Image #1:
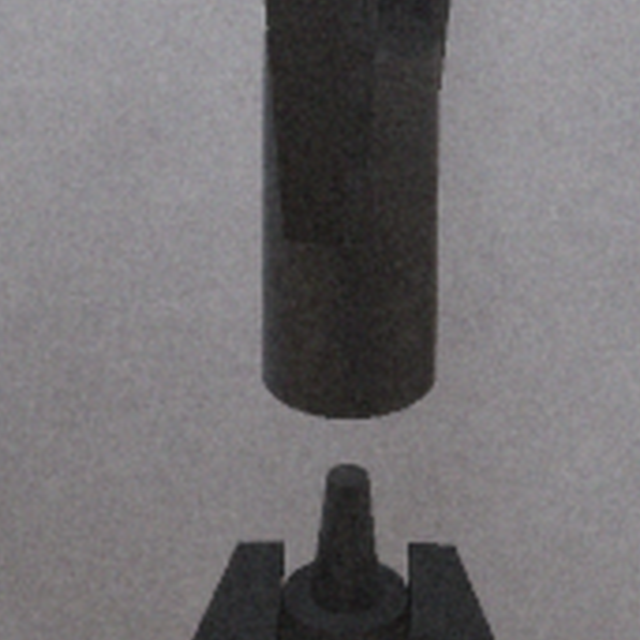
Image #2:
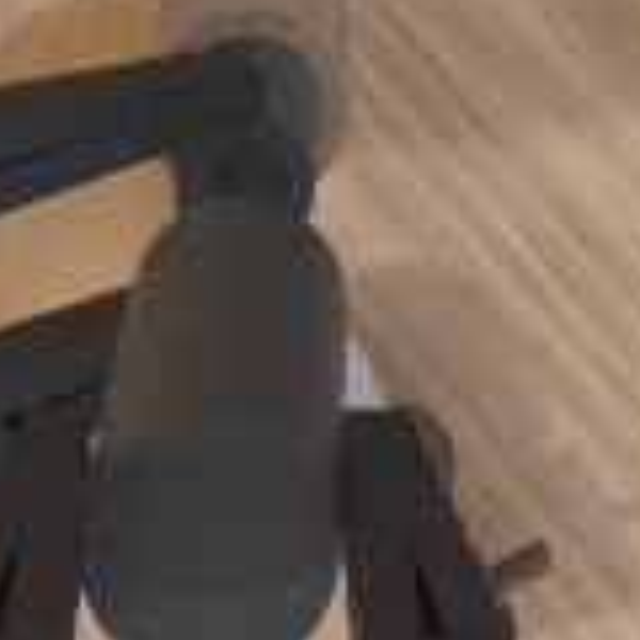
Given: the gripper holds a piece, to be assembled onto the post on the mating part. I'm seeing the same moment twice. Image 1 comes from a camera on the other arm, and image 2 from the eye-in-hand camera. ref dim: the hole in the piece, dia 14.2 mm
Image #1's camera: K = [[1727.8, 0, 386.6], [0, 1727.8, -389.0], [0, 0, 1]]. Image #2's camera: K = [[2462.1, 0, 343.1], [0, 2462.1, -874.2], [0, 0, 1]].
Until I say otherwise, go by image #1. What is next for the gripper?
It's lined up and straight, so guide it straight on.
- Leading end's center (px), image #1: (349, 374)
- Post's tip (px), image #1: (347, 475)
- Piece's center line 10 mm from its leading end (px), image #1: (350, 269)
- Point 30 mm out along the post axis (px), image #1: (354, 154)
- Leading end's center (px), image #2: (239, 304)
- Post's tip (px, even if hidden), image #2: (240, 249)
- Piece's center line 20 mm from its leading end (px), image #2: (220, 448)
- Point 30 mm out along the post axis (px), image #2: (229, 455)
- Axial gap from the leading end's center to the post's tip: 9.3 mm
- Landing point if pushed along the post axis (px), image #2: (242, 247)
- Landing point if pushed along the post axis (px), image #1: (347, 474)
